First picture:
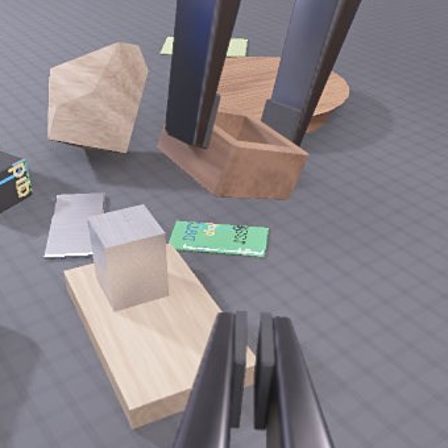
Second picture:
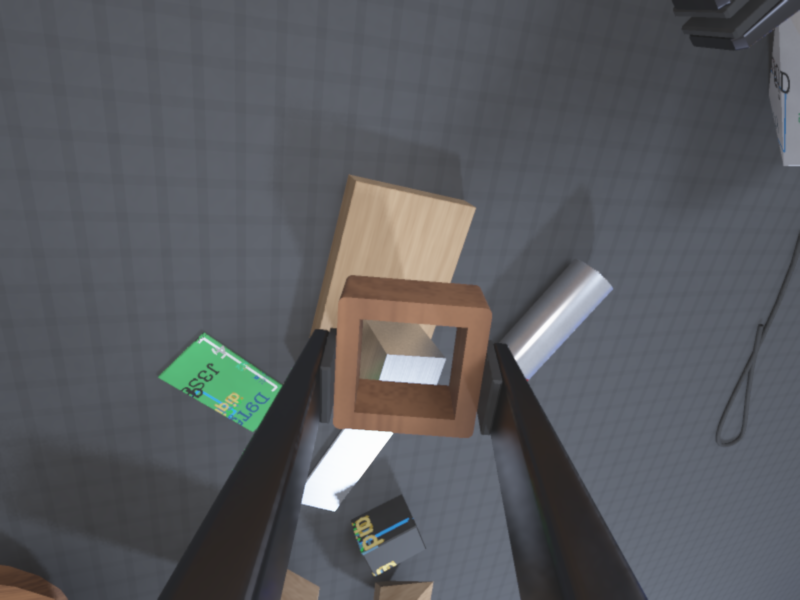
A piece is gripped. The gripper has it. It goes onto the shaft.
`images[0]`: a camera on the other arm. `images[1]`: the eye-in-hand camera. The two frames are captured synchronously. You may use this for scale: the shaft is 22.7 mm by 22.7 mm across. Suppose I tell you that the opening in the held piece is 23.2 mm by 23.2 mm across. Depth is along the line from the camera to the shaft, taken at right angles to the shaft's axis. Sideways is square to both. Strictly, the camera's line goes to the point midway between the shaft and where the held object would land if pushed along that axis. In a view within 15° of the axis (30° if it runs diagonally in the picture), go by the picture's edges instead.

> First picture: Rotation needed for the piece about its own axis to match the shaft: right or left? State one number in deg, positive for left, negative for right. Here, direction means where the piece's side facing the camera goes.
11

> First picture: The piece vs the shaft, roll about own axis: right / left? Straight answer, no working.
Right

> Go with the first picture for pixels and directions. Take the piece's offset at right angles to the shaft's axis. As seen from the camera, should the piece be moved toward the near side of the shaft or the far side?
far

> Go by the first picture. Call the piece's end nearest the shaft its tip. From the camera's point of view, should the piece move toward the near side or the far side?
Toward the far side.

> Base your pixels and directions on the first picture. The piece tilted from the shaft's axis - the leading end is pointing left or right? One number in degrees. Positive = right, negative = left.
-21

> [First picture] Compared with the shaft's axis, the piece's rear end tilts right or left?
Right

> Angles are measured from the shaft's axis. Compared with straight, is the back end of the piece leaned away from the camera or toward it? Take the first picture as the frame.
Away from the camera

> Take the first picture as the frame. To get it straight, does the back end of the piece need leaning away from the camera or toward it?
Toward the camera

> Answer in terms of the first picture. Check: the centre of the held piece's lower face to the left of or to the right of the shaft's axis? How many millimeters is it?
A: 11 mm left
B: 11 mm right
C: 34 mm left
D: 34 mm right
D

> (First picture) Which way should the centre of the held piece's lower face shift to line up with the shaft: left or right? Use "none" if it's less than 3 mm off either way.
Left
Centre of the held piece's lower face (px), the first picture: (223, 173)
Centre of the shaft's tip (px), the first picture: (125, 225)
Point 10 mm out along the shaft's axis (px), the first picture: (122, 201)
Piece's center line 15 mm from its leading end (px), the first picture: (240, 129)
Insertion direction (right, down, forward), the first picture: [-0.02, 0.79, 0.61]
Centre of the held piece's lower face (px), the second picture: (408, 341)
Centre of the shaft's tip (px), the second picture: (408, 384)
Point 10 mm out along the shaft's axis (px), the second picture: (418, 401)
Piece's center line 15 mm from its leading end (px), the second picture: (409, 369)
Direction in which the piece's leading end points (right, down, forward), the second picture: [0.01, -0.36, 0.93]
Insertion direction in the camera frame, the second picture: [-0.34, -0.44, 0.83]
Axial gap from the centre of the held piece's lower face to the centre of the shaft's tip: 33 mm
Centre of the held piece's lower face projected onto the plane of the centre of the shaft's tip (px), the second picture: (369, 287)
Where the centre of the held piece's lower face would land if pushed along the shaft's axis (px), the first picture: (223, 257)

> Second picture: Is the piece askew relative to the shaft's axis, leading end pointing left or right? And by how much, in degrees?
Right, 14°

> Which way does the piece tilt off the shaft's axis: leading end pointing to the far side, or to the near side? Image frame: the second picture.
Far side

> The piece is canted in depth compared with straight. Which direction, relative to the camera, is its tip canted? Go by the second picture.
Away from the camera
